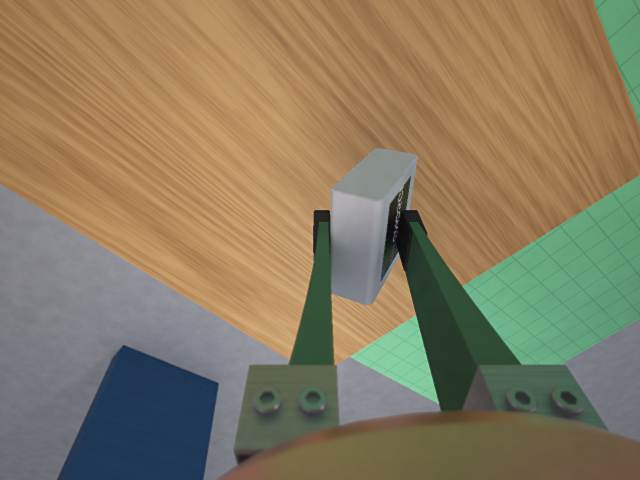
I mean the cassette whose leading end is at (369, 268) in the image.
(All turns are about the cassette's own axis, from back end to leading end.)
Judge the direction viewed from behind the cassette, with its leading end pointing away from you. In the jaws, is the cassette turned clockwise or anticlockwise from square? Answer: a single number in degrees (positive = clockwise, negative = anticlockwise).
+27
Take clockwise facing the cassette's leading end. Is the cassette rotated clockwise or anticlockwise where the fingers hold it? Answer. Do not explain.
Anticlockwise
